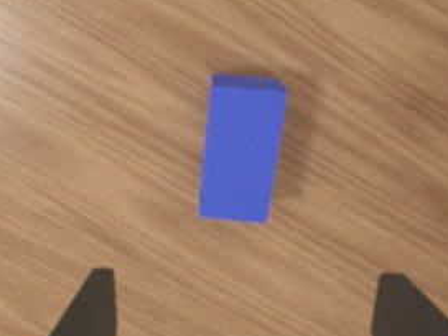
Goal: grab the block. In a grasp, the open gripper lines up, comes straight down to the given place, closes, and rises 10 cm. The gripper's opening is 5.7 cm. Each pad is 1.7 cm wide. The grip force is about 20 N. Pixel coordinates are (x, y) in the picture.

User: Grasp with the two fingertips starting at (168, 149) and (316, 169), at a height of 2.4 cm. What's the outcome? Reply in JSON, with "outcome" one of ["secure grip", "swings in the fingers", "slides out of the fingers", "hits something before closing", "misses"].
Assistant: {"outcome": "misses"}
